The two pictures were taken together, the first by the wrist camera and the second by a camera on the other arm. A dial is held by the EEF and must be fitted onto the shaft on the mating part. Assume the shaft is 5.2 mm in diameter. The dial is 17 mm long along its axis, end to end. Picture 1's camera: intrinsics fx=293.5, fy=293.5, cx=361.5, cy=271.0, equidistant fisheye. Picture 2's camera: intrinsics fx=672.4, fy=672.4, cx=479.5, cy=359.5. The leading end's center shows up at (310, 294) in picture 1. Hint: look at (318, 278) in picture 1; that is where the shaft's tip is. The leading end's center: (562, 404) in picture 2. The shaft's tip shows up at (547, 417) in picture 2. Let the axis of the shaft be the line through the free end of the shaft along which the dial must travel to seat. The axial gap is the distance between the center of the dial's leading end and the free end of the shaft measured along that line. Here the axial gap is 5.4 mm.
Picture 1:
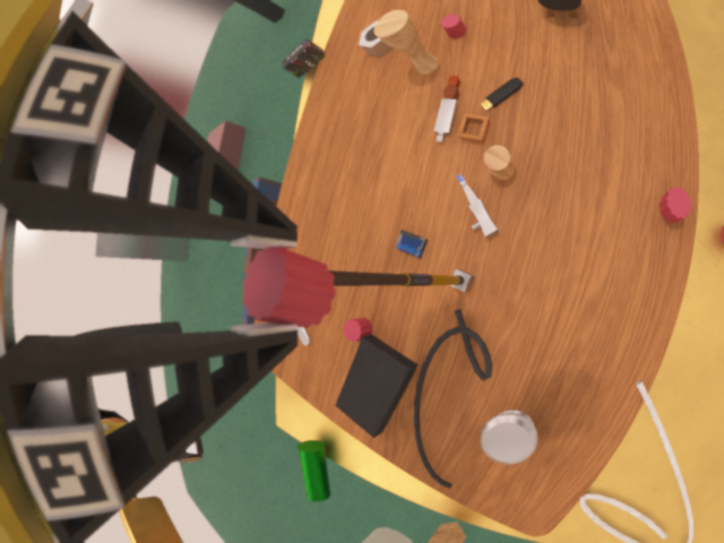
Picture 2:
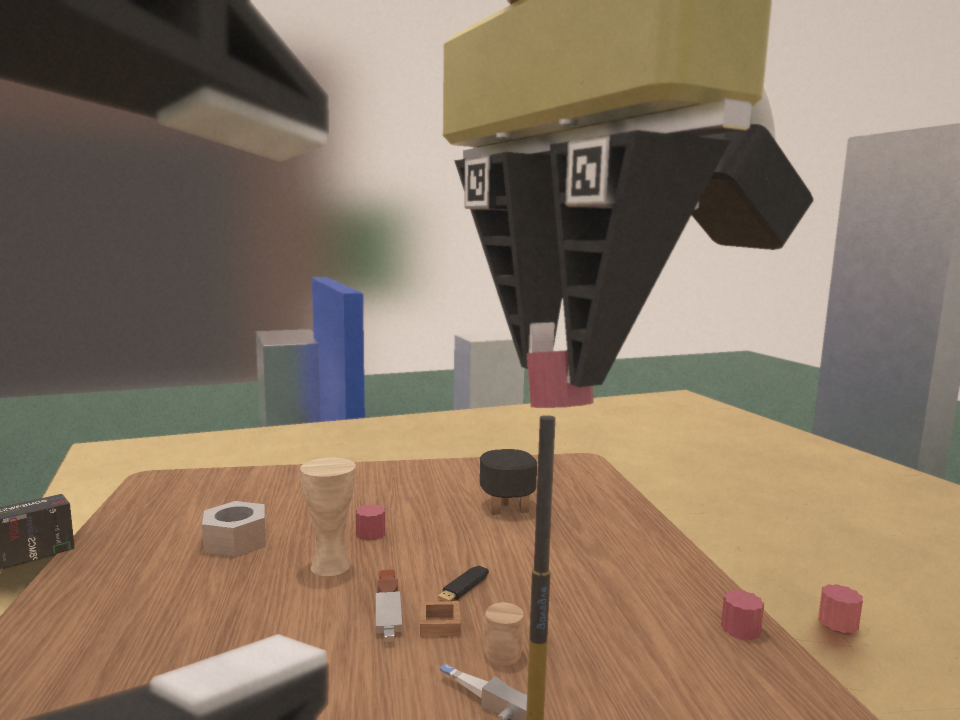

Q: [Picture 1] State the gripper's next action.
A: Swing the dial's tail end 12° down in the image, pivoting on its leading end. Shift the dial 5.0 mm up in the image and 2.0 mm away from the camera. Then slide it straight on.
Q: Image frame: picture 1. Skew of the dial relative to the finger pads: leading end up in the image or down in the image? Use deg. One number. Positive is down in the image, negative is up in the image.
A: 12
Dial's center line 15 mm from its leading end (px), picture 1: (270, 283)
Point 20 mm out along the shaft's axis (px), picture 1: (266, 276)
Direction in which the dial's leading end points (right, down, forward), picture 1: [0.59, 0.24, 0.77]
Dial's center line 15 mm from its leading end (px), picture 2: (558, 358)
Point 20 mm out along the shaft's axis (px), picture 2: (550, 358)
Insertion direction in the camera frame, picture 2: [-0.02, 0.98, 0.19]
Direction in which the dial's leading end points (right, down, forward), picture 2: [0.07, 1.00, 0.01]
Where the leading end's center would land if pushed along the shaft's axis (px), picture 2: (561, 420)
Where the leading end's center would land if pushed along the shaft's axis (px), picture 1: (323, 293)
